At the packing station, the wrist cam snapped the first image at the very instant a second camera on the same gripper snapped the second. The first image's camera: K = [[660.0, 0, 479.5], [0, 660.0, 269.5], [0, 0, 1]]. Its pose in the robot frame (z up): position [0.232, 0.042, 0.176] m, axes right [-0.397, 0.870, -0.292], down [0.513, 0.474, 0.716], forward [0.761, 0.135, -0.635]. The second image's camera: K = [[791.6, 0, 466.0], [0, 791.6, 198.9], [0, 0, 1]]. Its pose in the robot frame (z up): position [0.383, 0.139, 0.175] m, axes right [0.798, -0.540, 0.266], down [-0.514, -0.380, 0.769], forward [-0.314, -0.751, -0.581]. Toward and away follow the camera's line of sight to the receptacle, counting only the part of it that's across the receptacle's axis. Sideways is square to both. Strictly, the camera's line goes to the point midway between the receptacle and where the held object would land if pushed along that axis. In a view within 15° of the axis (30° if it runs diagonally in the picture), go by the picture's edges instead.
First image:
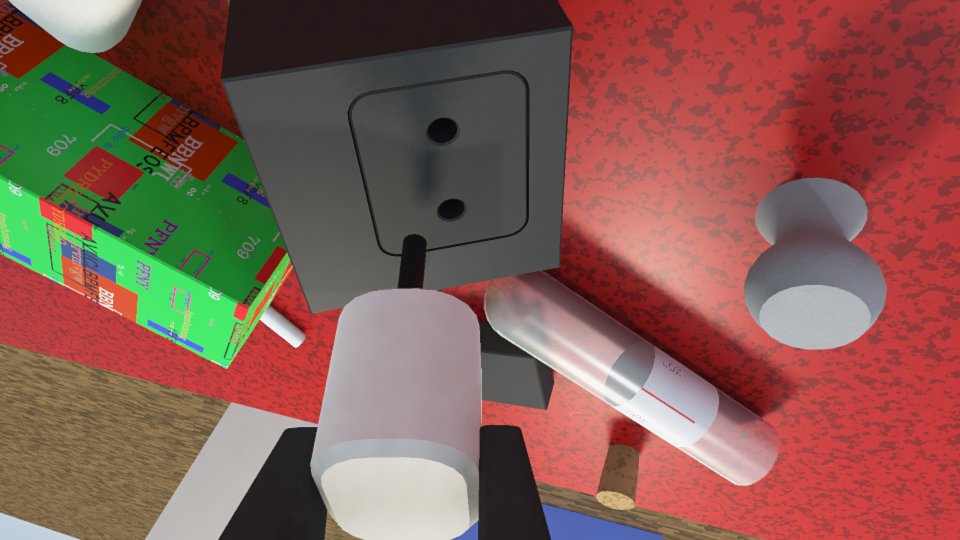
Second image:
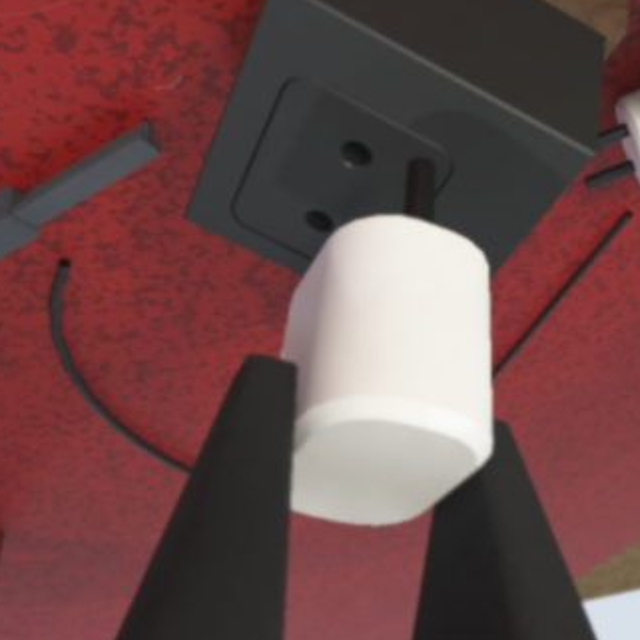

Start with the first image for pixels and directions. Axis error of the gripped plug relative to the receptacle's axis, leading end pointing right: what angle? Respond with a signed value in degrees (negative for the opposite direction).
12
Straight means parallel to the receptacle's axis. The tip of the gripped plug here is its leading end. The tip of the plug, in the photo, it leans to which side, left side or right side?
right
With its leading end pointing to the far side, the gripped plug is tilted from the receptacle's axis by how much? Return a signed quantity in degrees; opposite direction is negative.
2
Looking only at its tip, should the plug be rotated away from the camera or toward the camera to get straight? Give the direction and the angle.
Toward the camera, 2°
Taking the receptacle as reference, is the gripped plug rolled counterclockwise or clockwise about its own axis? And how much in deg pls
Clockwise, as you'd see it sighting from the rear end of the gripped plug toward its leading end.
clockwise, 2°
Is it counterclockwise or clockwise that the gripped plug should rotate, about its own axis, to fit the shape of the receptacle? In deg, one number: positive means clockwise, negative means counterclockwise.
-2
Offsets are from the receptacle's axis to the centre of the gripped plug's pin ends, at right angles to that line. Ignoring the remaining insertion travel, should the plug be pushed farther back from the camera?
No.
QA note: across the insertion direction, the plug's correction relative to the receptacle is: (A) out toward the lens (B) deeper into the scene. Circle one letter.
A
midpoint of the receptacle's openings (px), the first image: [447, 173]
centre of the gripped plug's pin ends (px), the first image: [419, 276]
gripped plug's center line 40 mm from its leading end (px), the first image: [402, 469]
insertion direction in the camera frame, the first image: [-0.20, -0.72, 0.67]
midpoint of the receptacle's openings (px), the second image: [336, 190]
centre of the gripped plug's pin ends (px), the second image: [395, 202]
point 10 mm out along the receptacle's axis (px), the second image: [318, 226]
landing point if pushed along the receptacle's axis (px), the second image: [411, 159]
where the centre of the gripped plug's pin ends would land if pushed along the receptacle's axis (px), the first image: [411, 235]
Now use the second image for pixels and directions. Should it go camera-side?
No.
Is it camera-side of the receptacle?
Yes.
